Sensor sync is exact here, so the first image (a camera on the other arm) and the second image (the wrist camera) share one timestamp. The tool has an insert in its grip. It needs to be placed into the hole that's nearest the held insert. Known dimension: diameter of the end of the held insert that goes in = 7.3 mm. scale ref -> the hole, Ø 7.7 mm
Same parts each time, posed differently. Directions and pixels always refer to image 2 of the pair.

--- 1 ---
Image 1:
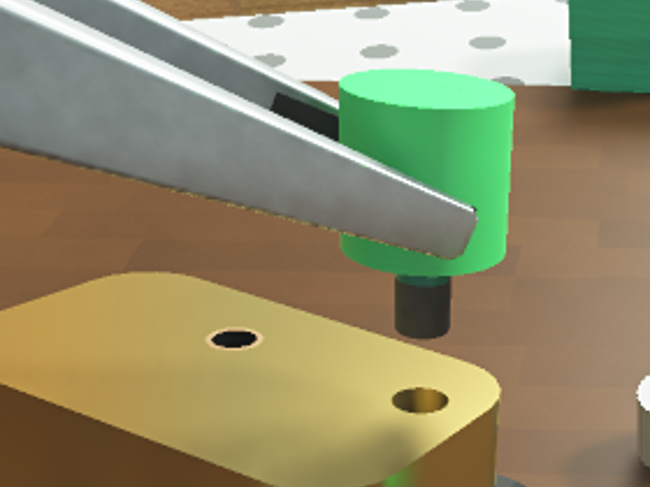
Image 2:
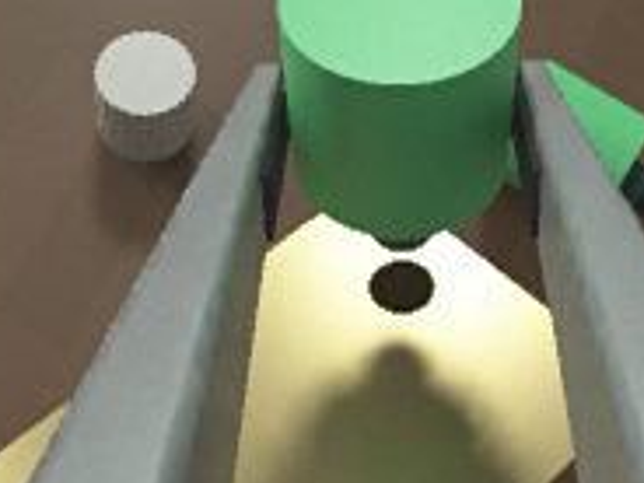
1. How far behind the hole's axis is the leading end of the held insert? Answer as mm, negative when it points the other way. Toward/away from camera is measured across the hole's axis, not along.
0

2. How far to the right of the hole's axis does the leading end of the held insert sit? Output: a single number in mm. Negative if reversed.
0

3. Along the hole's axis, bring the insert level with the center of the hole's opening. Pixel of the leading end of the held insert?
(402, 286)

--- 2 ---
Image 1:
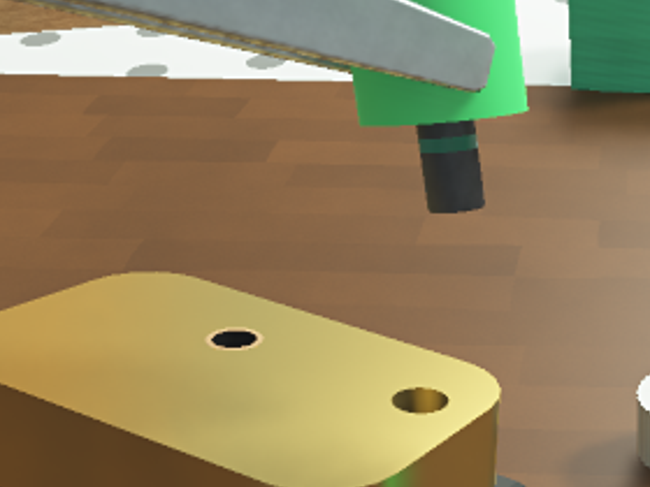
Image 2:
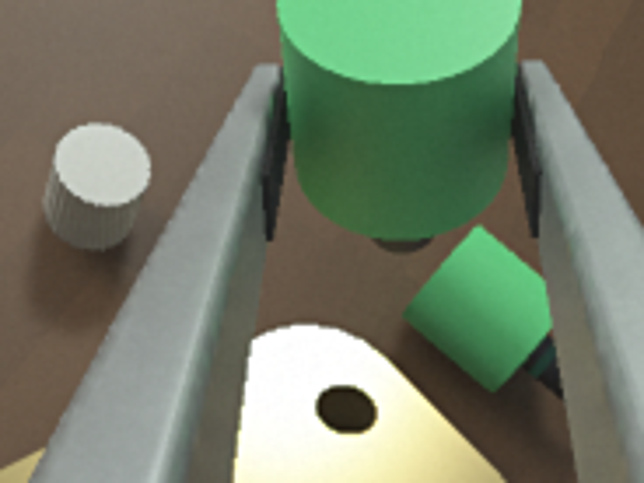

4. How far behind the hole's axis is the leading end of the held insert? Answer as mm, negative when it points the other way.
4

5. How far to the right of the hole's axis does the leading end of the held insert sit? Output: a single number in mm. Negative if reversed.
0

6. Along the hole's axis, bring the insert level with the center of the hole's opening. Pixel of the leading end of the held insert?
(354, 384)

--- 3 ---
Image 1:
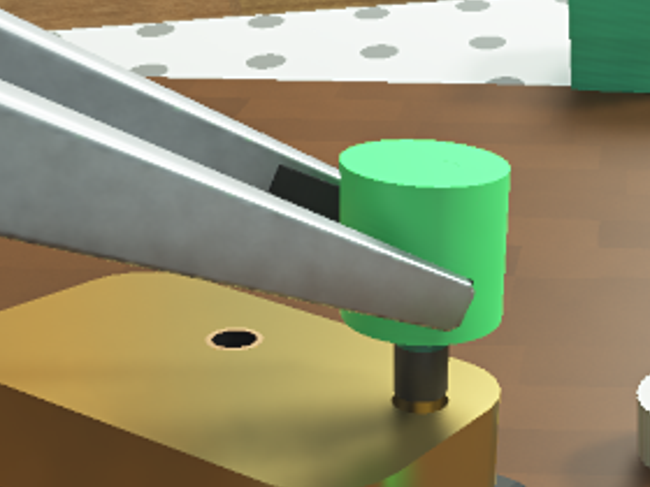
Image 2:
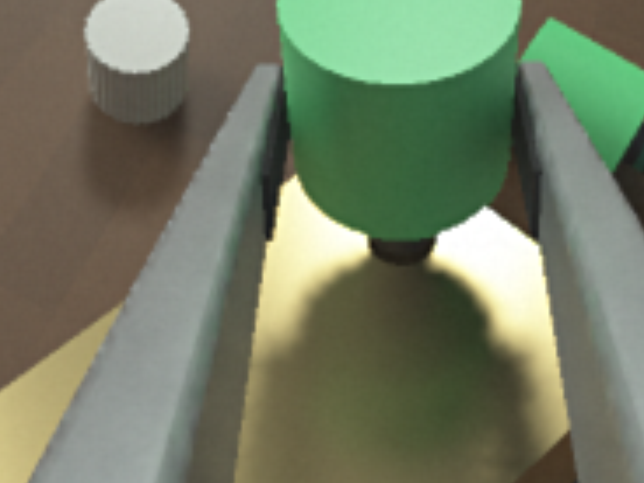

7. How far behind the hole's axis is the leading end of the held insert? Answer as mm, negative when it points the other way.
0

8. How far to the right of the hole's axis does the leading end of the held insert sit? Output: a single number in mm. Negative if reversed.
0

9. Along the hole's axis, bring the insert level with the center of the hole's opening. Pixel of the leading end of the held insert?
(402, 235)

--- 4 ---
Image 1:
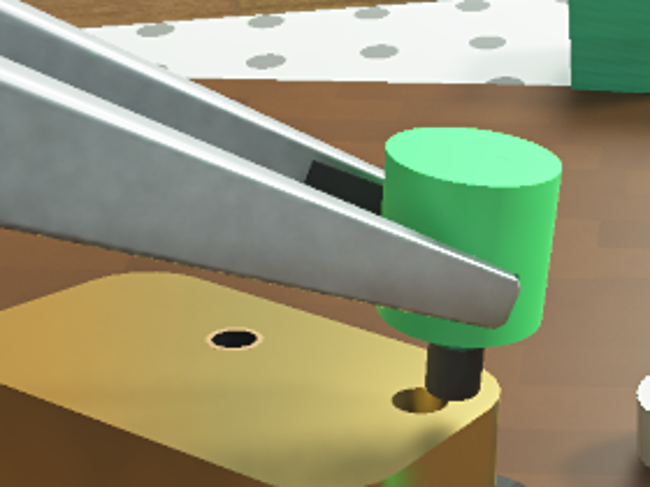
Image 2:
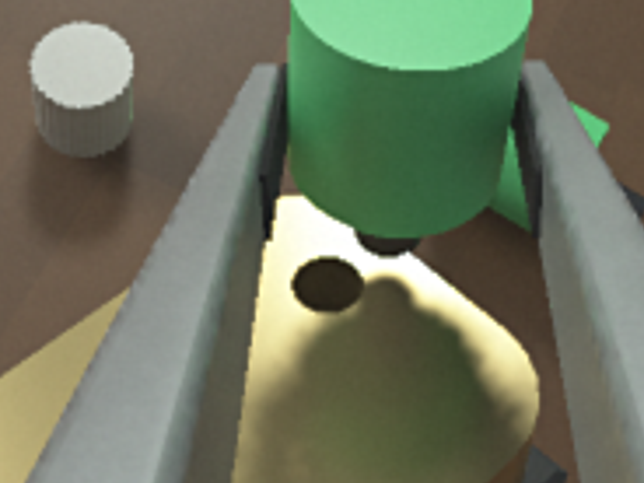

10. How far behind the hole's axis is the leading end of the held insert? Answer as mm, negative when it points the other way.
3

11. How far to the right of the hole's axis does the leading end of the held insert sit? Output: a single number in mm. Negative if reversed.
6

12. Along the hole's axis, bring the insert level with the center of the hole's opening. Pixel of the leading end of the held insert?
(387, 261)
